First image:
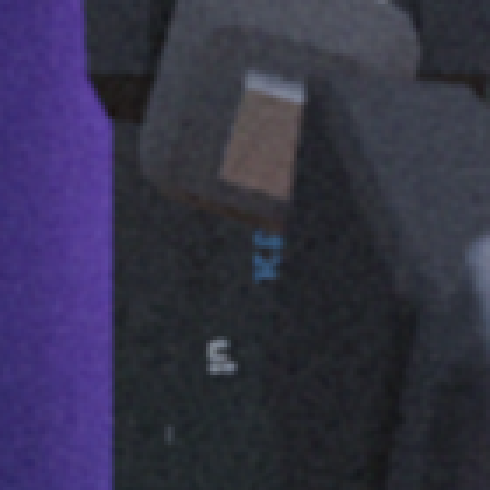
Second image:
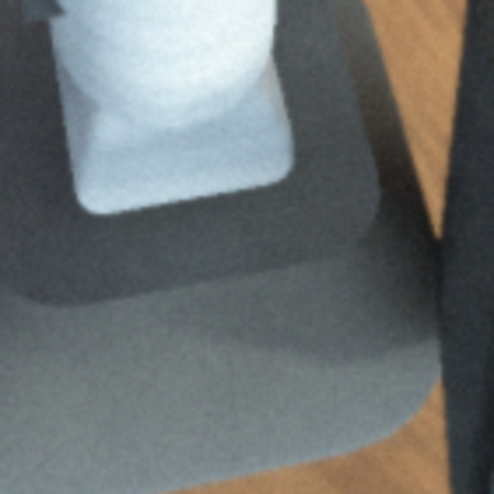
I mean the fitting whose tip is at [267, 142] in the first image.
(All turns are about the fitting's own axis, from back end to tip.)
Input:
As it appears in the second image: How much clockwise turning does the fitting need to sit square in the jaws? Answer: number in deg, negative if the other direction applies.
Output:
17
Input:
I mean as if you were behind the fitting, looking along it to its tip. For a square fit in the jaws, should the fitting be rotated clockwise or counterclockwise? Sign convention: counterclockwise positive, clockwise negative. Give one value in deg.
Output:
-17
